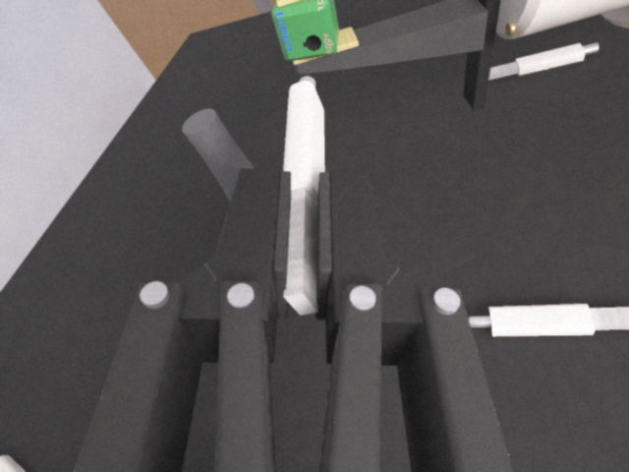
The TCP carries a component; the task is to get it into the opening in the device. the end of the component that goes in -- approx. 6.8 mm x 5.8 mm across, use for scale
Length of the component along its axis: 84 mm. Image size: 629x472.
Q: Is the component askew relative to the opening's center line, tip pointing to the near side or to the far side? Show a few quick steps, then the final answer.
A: If it were straight, the component would be seen about 34° from end-on
It's seen about 32° from end-on
Its rear end leans 34 - 32 = 2° to the near side, so its tip points to the far side
=> Far side

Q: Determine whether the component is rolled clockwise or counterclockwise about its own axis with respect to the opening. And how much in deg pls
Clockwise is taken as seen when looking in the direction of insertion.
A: 8° counterclockwise

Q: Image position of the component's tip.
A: [307, 83]

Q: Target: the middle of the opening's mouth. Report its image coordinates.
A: [313, 43]

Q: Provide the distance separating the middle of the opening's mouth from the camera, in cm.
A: 16.7 cm

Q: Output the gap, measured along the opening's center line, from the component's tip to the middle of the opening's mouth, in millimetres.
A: 25.9

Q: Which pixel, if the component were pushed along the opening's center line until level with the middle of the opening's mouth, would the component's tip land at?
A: [313, 43]
